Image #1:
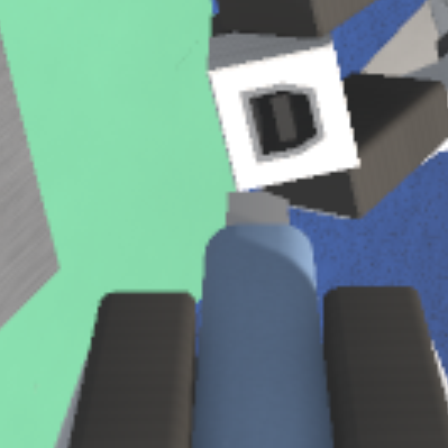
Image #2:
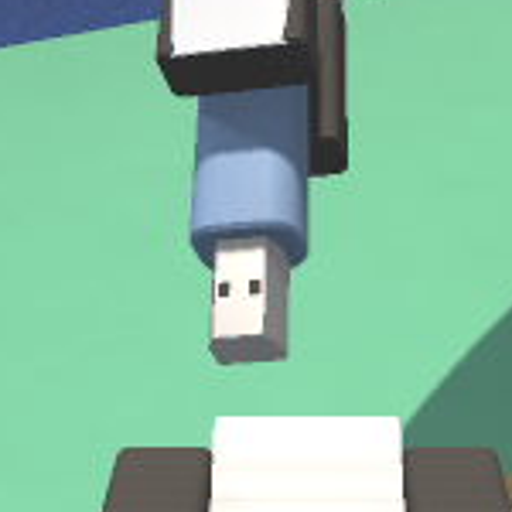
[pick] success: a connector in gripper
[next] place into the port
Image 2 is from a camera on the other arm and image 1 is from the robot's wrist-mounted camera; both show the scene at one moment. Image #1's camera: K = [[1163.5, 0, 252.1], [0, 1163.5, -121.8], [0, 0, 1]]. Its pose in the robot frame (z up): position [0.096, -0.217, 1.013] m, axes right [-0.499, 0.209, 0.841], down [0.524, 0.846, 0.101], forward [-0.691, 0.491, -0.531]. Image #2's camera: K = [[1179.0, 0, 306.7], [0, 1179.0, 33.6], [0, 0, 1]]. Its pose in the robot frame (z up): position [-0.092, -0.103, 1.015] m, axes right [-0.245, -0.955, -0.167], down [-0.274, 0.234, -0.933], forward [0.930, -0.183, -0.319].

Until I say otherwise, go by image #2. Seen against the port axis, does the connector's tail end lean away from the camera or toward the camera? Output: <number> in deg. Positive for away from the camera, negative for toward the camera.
0
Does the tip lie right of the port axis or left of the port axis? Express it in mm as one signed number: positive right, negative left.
-6.6
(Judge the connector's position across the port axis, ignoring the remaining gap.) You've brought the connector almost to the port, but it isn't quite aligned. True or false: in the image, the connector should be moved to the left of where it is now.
False
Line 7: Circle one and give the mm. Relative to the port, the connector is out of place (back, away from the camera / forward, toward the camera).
Back, away from the camera, 5.3 mm
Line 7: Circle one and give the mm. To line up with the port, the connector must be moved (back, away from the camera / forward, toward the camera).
Forward, toward the camera, 5.3 mm
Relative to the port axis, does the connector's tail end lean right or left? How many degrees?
0°
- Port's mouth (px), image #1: (283, 120)
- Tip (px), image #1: (257, 220)
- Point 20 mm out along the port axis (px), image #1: (289, 193)
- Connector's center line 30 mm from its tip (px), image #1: (261, 375)
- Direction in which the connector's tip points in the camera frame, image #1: [-0.01, -0.21, 0.98]
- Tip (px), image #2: (245, 350)
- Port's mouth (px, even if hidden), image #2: (307, 445)
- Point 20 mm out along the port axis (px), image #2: (307, 262)
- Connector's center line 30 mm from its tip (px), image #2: (253, 121)
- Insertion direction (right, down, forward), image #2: [0.00, 0.79, -0.61]
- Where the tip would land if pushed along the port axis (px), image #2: (242, 461)
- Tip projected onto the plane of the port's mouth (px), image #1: (256, 174)
